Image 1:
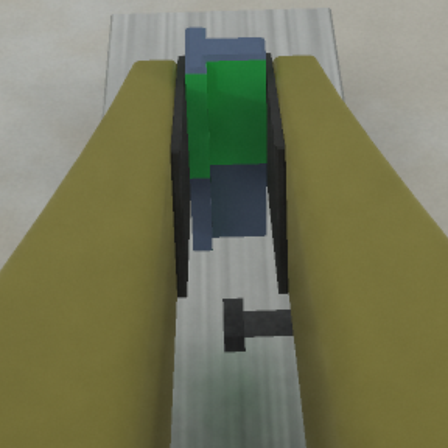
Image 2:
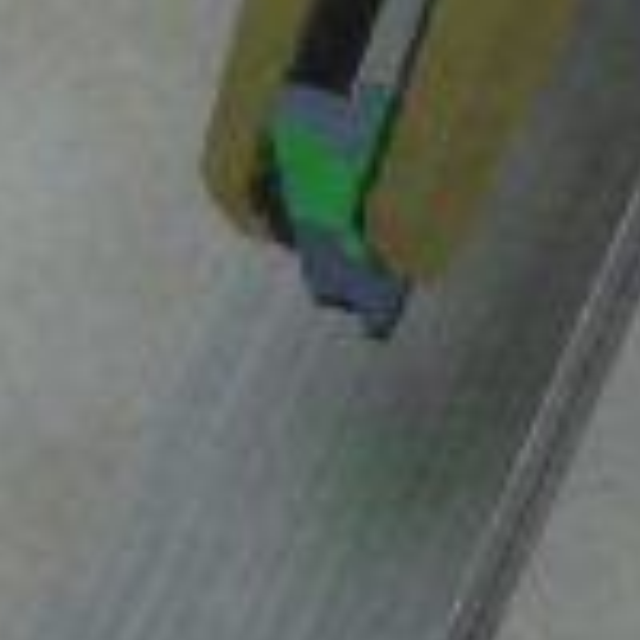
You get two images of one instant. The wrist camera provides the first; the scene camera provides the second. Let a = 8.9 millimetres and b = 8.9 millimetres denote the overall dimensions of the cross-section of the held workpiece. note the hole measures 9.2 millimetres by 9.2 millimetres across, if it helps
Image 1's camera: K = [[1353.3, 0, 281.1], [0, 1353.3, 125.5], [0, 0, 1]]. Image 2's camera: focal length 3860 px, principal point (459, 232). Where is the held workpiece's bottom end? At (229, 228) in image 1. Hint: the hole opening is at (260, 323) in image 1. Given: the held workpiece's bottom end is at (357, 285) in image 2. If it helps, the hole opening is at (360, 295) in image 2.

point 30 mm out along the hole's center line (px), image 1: (257, 132)
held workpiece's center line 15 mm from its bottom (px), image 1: (227, 131)
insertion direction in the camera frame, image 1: [0.00, 0.79, 0.61]
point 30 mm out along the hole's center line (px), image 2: (323, 103)
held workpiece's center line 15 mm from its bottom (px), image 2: (338, 188)
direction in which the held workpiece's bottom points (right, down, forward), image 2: [0.10, 0.60, 0.79]
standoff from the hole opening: 10.7 mm
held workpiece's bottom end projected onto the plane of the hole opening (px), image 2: (370, 351)
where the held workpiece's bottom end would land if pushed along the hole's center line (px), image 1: (231, 291)

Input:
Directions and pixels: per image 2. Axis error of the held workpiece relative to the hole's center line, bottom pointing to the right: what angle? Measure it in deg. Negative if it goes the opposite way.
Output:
0.3

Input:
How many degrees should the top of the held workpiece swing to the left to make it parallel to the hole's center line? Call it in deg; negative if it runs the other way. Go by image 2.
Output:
-0.3

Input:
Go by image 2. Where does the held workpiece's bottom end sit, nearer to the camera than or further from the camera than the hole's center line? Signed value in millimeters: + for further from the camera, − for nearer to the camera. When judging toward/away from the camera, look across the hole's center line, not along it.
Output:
-6.8

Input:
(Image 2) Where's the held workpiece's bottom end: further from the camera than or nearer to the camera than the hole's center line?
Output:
nearer
